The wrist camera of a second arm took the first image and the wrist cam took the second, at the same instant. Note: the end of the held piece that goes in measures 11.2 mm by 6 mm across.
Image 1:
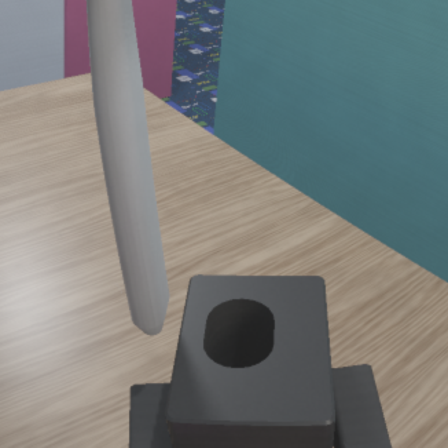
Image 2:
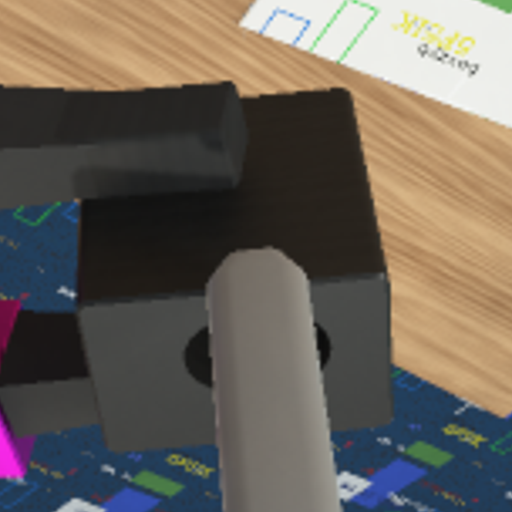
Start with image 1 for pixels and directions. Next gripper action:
Move the held piece 15 mm right and 4 mm towards the camera. Then guide it straight in.
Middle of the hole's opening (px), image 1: (239, 331)
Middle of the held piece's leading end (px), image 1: (153, 322)
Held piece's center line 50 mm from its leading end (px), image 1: (115, 63)
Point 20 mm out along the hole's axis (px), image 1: (233, 245)
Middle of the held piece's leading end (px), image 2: (254, 261)
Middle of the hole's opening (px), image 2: (257, 354)
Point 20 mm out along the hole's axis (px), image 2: (271, 481)
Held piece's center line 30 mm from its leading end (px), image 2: (276, 462)
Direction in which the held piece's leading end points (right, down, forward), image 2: [-0.16, -0.55, 0.82]
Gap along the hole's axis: 1 mm
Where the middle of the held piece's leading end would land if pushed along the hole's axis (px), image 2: (254, 256)
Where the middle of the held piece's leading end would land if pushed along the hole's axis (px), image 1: (154, 325)
